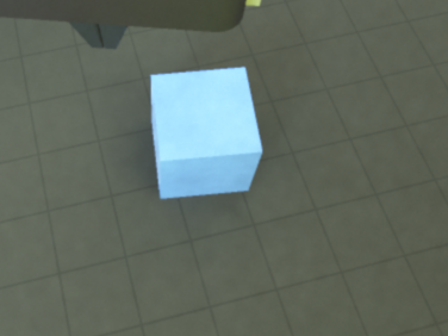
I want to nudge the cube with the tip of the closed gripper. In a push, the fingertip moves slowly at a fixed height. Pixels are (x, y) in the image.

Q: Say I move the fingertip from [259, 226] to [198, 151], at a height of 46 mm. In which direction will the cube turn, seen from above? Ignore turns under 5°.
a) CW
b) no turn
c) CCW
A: a
